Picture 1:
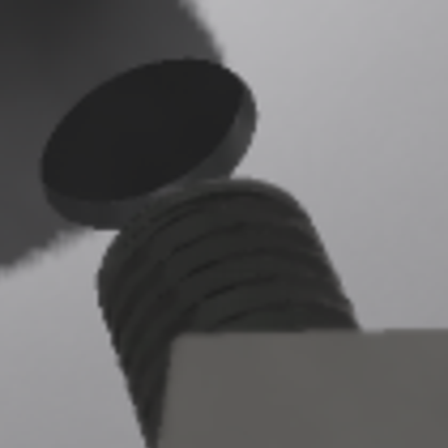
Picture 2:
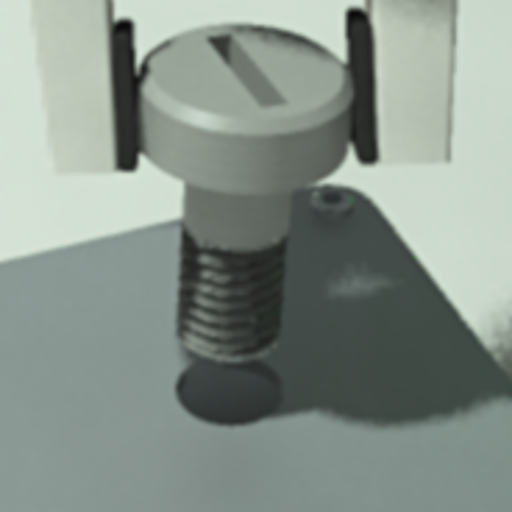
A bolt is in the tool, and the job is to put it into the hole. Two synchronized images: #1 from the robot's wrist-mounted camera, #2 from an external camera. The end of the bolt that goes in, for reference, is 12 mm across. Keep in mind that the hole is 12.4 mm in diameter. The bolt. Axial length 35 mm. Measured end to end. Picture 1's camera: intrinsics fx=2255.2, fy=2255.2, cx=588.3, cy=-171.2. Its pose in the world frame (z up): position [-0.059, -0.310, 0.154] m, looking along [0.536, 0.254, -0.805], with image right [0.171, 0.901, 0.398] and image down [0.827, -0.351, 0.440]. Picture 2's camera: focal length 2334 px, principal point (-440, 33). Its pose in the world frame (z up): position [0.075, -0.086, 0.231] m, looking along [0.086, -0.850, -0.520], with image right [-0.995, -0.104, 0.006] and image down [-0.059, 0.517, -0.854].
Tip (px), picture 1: (205, 259)
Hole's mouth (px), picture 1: (151, 146)
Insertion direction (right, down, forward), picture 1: [-0.46, -0.57, 0.68]
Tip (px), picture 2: (227, 332)
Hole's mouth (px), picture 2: (229, 389)
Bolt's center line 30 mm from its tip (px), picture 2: (242, 111)
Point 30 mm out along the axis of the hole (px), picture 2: (222, 188)
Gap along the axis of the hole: 8.9 mm
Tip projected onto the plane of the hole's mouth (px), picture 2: (229, 389)
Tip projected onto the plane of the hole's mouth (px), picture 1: (149, 147)
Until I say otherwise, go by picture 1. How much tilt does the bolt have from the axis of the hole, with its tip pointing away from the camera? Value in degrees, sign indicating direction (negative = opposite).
+6
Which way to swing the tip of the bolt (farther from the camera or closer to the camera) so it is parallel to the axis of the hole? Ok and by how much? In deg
Closer, 6°
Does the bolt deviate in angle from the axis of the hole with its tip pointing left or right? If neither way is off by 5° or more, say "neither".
neither
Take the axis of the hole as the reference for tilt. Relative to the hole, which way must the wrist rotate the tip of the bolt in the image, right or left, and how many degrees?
Left, 4 degrees
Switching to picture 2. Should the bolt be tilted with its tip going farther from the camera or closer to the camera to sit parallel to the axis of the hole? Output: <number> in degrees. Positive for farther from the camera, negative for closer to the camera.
+5
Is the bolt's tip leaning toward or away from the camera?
It's leaning toward the camera.
